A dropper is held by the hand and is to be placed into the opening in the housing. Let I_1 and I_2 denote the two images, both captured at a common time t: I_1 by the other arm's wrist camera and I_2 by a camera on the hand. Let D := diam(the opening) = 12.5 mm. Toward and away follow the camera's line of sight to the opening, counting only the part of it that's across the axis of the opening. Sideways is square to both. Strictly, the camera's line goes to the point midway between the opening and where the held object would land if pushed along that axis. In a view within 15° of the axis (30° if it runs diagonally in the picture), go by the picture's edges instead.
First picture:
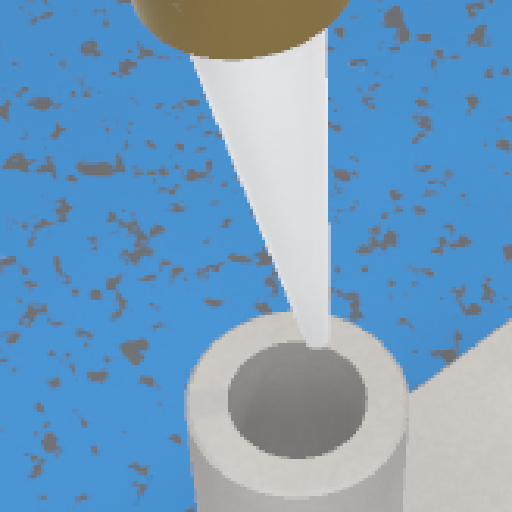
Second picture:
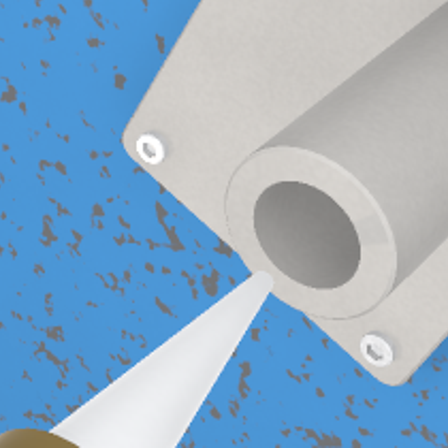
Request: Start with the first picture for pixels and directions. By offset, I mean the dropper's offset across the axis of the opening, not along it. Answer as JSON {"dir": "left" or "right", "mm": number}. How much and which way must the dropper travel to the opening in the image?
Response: {"dir": "left", "mm": 1.8}
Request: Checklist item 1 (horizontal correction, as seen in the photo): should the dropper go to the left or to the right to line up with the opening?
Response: Left
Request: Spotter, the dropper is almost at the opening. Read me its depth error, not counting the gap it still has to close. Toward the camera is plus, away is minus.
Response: -1.8 mm
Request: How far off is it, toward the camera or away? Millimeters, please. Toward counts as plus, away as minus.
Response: -1.8 mm
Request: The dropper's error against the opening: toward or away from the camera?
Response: Away
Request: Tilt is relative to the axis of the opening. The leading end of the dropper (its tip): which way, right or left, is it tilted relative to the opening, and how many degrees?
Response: Right, 7°
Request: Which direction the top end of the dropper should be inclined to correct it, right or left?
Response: It should be inclined to the right.
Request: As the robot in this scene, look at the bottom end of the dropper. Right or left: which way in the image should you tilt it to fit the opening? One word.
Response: left
